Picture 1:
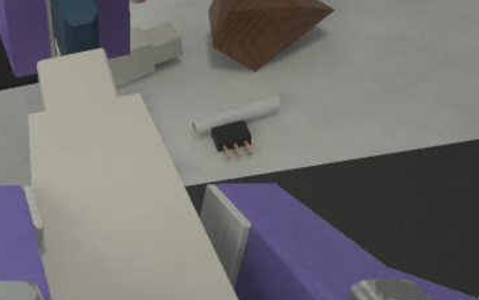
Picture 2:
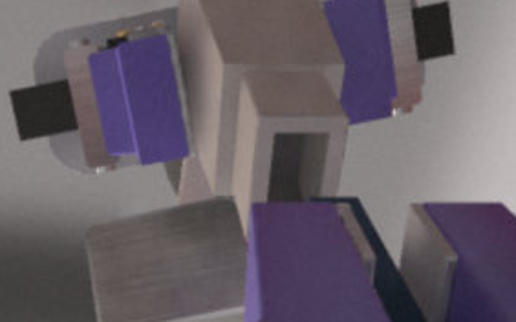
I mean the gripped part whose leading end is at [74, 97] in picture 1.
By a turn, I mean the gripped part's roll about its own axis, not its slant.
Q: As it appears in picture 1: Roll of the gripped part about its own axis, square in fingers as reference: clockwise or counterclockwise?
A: Counterclockwise

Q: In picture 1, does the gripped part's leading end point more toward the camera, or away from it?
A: Away

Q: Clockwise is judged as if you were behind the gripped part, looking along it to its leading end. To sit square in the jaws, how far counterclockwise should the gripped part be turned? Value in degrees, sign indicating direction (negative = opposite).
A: -13

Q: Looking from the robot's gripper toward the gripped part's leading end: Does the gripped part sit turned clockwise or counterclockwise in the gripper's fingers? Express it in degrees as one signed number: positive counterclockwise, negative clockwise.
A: 13
